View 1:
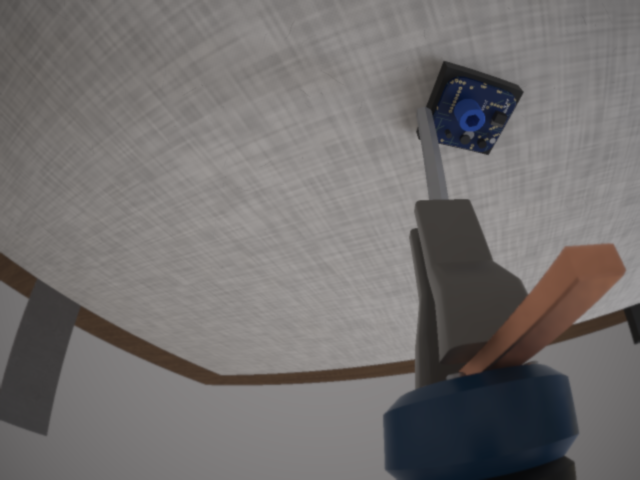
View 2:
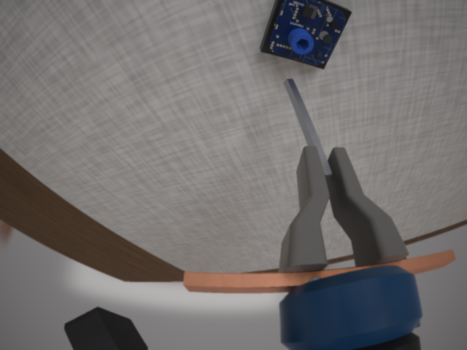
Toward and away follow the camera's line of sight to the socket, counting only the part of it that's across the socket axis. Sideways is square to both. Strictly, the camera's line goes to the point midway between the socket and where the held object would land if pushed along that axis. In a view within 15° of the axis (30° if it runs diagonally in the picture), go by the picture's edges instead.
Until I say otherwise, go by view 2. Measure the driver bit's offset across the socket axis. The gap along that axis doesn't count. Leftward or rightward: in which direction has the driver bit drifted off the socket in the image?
Leftward
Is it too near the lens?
No
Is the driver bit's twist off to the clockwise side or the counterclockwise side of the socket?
counterclockwise
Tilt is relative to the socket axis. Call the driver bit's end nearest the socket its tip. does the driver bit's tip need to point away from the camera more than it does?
yes
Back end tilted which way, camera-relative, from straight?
Away from the camera.
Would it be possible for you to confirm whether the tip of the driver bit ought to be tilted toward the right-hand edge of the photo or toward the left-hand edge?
It ought to be tilted toward the right-hand edge.
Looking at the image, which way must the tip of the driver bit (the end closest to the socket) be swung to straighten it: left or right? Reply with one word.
right
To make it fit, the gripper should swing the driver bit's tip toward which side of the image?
Right
